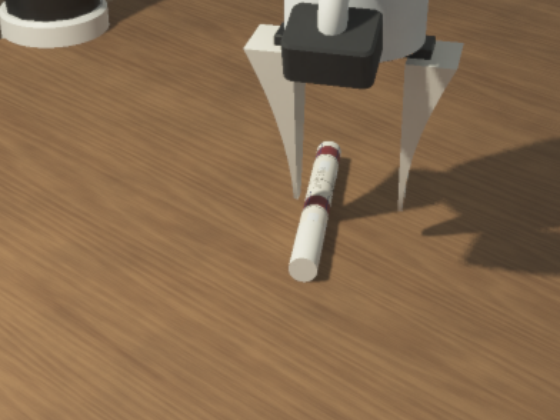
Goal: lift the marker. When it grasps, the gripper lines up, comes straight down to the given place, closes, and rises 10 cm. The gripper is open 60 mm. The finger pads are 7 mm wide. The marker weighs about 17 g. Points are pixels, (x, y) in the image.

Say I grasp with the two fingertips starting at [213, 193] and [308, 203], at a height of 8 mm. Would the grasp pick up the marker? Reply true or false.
false
